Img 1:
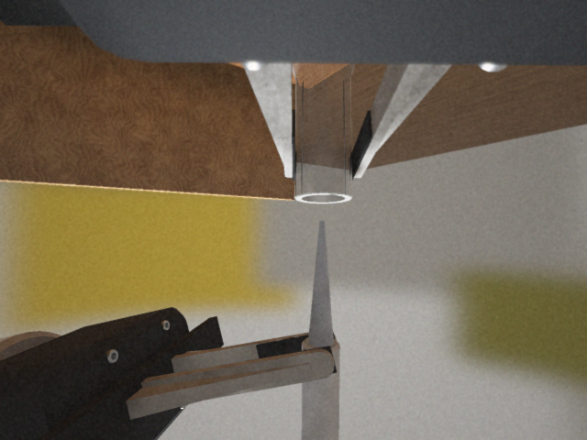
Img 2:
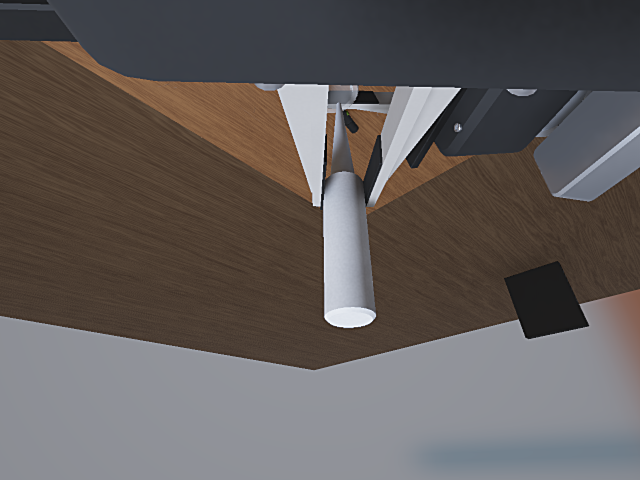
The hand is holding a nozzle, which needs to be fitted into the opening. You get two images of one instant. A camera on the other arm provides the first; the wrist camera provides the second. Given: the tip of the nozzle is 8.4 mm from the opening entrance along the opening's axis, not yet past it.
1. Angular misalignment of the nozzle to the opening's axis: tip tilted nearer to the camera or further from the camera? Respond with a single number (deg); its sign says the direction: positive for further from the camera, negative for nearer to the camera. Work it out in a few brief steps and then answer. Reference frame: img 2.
If it were straight, the nozzle would be seen about 38° from end-on
It's seen about 36° from end-on
Its back end leans 38 - 36 = 2° nearer to the camera, so its tip points further from the camera
Answer: +2
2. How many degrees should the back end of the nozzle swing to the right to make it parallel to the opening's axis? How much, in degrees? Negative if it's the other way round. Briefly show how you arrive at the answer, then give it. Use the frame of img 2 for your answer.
Tip at (338, 104)
50 mm back along its center line: (343, 191)
If it were straight, that would be at (359, 192)
The difference has a component of 15.0 px to the left
At about 2.78 px/mm, that's 15.0 / 2.78 = 5.4 mm
Its back end leans asin(5.4 / 50) = 6° that way, so its tip points to the right
Answer: +6
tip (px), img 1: (322, 220)
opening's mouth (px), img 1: (323, 198)
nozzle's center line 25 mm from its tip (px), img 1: (321, 285)
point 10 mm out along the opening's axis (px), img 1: (323, 224)
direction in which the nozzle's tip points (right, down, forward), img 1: [0.01, -1.00, -0.01]
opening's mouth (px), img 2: (334, 93)
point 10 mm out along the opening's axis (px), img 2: (337, 107)
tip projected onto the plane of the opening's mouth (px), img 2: (336, 92)
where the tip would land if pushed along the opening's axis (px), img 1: (322, 198)
